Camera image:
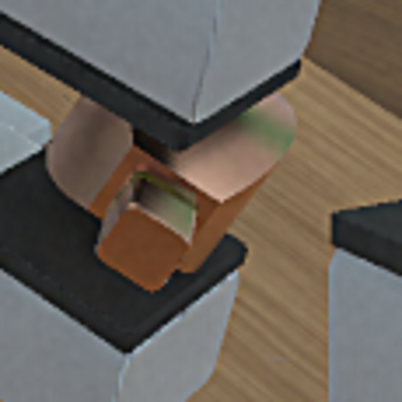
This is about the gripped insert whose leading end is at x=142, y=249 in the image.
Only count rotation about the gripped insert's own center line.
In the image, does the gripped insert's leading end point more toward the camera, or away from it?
toward

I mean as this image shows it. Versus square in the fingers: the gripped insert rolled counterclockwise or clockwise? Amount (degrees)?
clockwise, 18°

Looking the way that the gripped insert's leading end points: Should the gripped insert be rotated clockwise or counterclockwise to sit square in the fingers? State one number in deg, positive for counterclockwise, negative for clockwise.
-18

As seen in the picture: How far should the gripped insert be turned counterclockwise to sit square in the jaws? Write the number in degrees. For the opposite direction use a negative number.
18

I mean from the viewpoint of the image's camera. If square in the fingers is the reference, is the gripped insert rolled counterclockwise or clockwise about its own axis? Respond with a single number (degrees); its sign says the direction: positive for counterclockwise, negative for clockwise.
-18
